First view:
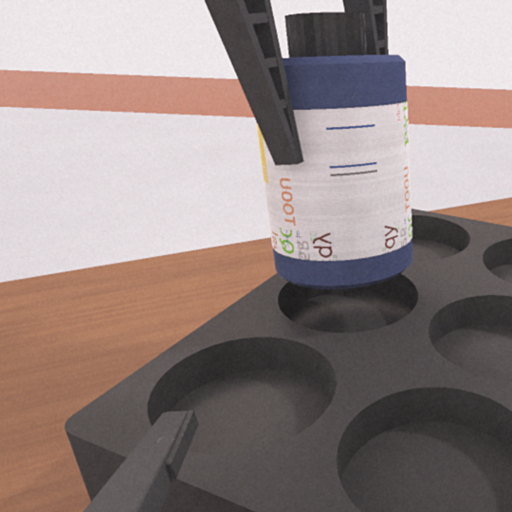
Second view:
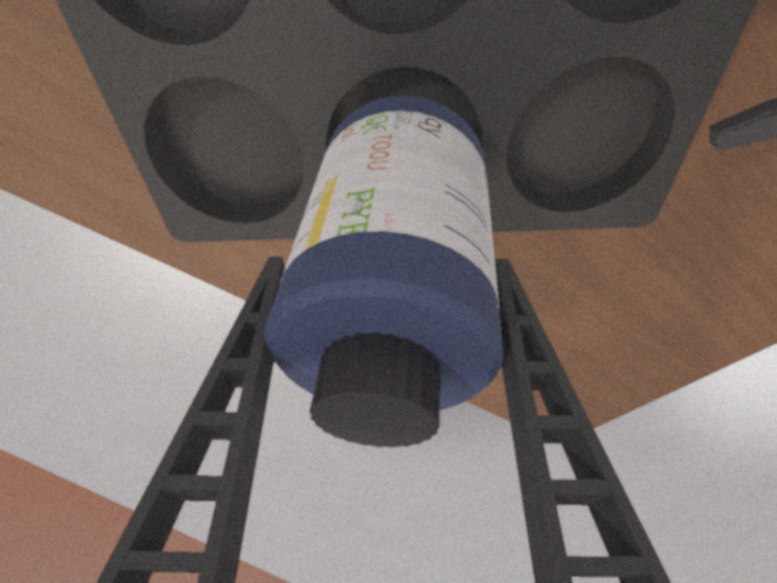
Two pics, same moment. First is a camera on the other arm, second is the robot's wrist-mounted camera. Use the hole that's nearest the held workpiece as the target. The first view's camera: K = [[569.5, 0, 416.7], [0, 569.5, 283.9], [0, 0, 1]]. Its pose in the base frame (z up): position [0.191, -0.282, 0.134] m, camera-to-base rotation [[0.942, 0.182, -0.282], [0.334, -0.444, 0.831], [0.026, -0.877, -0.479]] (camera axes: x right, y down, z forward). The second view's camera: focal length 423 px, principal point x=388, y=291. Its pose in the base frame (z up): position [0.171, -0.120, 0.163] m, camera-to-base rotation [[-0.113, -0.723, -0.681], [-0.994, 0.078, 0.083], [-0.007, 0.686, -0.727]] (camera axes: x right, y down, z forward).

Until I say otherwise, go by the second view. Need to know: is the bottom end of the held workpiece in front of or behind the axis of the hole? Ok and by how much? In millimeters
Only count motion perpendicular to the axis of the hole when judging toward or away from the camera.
Behind, 1.0 mm
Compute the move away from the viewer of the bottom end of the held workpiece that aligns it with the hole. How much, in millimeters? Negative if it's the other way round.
-1.0
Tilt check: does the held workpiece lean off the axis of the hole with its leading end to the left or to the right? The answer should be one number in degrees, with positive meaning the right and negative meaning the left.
5.5
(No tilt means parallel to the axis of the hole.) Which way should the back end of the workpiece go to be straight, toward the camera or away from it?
Toward the camera, by 5.8°.
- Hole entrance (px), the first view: x=348, y=294
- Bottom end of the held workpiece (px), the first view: x=345, y=266
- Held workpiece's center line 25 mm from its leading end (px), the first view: x=339, y=197
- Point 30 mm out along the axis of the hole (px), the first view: x=346, y=218
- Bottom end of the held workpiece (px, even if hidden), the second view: x=404, y=171
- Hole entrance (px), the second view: x=403, y=151
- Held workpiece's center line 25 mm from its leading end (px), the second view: x=398, y=223
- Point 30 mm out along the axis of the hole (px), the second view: x=405, y=199
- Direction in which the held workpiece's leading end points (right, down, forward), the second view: [0.10, -0.76, 0.65]
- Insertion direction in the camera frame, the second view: [0.01, -0.69, 0.73]
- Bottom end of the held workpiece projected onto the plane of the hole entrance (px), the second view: x=404, y=154
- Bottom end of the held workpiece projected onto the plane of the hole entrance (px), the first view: x=346, y=293
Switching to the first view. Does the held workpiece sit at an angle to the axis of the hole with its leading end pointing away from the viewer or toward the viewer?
Toward
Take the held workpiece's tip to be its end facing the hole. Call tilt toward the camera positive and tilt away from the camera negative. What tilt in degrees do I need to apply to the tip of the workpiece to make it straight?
-7.6°
